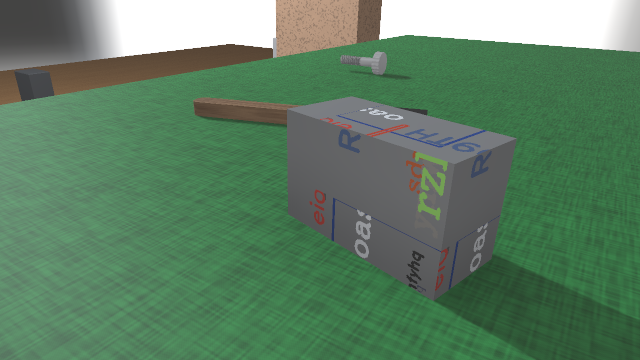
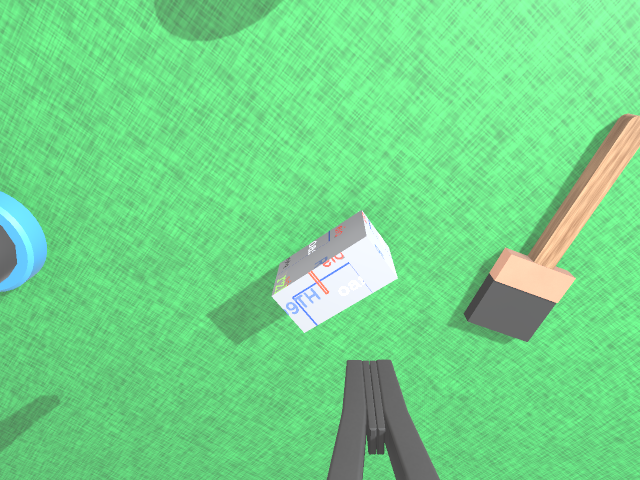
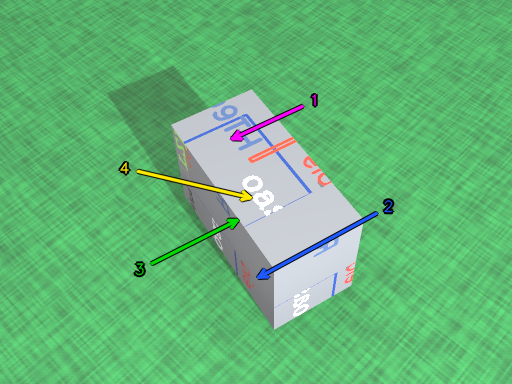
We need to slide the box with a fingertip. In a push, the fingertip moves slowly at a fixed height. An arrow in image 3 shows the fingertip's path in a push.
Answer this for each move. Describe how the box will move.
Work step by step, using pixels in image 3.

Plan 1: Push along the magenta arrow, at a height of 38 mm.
Center of mass: (262, 206)
Path: (302, 106) to (232, 138)
Looking along the push, its line passes 33 mm right of the center of mass.
Pushing on the right turns it counterclockwise.
Answer: It slides, and turns counterclockwise by about 25° (seen from above).
